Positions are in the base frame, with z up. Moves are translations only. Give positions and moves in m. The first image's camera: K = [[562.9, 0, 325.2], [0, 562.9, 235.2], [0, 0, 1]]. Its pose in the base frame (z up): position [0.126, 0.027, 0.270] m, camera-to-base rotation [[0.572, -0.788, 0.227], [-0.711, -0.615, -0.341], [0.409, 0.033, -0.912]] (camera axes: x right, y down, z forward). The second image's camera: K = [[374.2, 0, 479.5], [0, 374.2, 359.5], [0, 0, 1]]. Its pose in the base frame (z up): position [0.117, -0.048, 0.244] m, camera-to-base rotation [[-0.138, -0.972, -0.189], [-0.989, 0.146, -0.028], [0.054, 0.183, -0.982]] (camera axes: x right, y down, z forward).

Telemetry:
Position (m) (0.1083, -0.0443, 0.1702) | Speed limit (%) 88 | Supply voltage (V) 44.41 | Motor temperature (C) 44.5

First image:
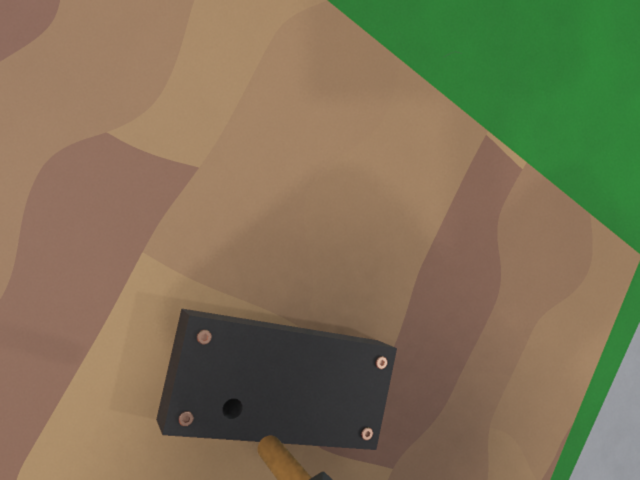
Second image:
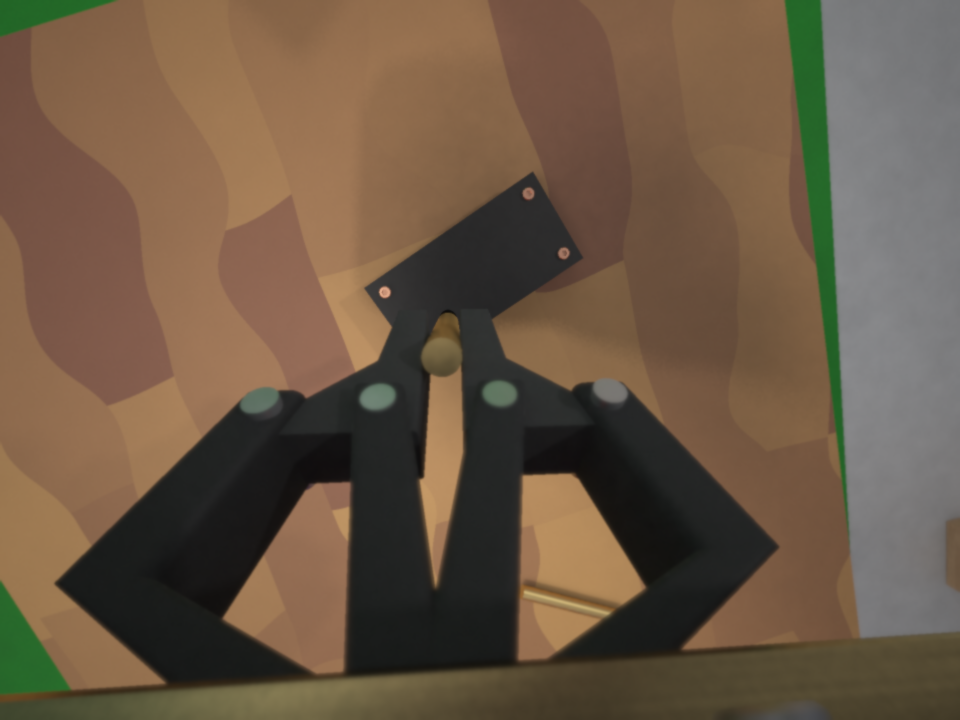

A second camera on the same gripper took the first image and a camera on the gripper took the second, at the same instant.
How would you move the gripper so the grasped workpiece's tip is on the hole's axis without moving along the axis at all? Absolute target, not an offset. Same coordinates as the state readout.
(0.1077, -0.0433, 0.1702)

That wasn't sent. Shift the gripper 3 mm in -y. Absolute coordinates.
(0.1083, -0.0473, 0.1702)
